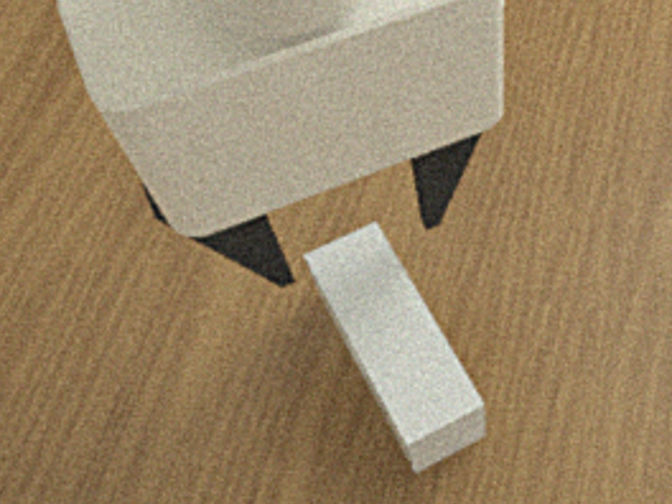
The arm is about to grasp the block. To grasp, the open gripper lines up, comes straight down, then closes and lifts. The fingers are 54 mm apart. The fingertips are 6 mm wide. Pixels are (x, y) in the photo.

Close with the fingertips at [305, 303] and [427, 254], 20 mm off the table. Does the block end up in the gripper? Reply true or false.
true
